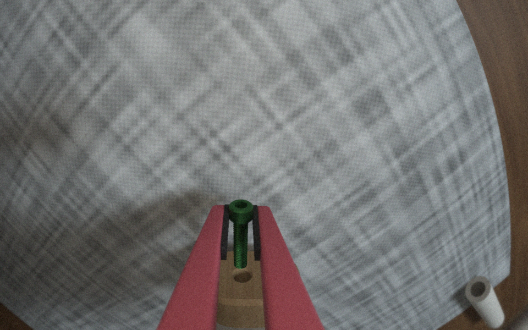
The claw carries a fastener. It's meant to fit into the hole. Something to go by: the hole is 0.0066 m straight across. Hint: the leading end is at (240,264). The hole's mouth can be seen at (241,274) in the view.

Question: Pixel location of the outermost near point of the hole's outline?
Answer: (241,281)

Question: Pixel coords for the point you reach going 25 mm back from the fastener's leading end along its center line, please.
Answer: (240,208)

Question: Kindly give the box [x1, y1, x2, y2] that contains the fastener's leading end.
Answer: [233, 260, 246, 269]

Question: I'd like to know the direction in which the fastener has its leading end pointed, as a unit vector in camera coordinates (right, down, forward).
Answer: [-0.05, 0.91, 0.41]

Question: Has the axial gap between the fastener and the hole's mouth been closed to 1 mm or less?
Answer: No

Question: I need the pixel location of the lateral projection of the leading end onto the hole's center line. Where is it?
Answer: (241,265)

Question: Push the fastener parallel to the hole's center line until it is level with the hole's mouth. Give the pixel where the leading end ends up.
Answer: (240,273)

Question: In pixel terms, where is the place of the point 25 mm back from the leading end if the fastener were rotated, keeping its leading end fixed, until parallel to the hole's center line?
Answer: (240,208)

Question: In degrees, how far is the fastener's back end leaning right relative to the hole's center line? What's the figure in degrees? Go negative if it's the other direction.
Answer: 0.1
